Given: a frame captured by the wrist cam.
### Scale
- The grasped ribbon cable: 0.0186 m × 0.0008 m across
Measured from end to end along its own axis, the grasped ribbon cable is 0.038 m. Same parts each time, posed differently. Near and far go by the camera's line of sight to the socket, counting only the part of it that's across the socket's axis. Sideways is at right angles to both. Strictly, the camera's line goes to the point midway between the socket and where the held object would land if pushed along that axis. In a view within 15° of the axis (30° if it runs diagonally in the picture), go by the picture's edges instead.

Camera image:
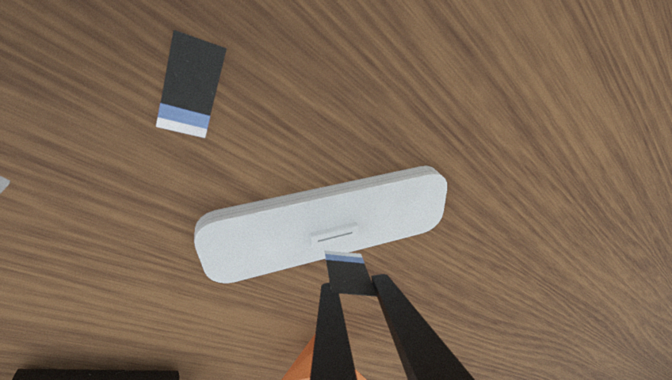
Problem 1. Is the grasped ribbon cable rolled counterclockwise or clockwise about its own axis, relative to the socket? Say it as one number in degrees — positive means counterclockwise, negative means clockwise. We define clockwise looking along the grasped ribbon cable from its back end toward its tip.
-16
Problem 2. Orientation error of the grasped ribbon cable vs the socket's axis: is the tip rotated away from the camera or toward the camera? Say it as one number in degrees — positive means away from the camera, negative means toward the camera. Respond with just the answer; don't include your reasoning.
21
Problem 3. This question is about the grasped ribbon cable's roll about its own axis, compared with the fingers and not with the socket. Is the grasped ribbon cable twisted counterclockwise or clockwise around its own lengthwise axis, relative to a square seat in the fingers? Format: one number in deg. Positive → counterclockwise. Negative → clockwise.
-16
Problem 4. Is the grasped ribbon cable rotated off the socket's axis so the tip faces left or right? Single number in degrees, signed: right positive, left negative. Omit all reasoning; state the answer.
4
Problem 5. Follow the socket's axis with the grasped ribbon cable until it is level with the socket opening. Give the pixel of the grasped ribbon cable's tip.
(335, 237)

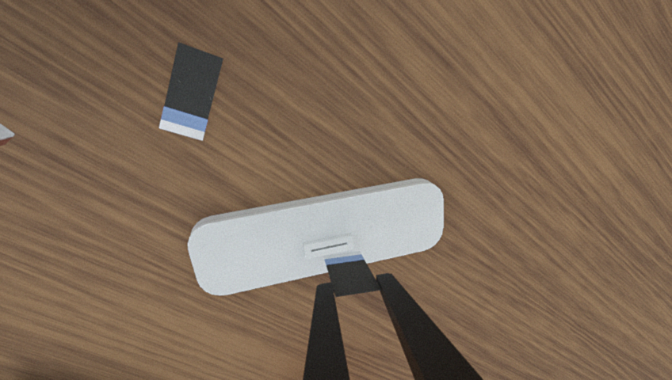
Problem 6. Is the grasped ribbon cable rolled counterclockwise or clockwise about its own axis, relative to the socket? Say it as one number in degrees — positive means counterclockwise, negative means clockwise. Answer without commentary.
-3
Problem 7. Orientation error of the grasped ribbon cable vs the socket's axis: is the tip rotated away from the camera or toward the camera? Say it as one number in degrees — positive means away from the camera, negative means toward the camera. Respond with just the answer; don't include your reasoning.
7
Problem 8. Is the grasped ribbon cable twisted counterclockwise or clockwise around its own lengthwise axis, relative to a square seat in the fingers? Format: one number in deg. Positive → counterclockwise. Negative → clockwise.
-3
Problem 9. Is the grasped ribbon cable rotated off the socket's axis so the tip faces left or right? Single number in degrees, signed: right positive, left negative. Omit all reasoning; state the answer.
1
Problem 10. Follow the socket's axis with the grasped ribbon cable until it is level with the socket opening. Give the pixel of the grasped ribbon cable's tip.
(337, 245)

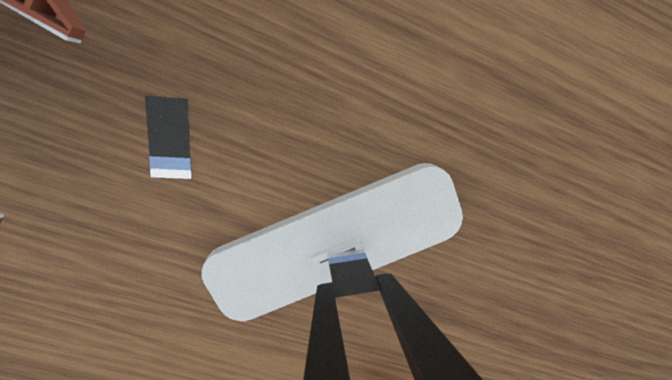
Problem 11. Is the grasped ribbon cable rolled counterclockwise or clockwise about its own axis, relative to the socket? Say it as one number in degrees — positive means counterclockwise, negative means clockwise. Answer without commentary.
-15
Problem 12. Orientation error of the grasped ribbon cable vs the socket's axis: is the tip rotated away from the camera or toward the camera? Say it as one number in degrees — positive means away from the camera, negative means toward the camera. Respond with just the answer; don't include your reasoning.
1
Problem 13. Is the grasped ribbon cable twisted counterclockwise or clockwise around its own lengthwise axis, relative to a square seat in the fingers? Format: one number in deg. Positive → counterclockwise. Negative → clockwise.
0
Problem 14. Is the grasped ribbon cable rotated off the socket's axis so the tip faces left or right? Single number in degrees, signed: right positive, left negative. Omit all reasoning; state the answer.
-1
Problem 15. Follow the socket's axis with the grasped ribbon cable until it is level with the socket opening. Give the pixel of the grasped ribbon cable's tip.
(345, 252)

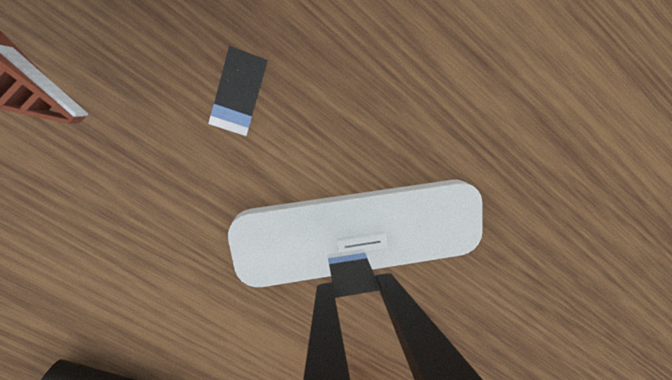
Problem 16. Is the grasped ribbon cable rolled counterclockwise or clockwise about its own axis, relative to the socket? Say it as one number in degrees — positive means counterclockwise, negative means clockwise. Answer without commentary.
0
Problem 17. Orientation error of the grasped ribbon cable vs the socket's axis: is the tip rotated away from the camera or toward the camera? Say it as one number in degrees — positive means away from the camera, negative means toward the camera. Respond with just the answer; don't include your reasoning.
0
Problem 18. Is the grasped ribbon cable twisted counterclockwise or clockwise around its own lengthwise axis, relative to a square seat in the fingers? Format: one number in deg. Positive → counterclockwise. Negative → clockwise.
0
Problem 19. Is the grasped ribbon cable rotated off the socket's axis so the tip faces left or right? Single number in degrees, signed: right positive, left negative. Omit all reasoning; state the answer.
0
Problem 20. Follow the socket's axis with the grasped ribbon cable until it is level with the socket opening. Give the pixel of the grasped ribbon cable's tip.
(343, 246)
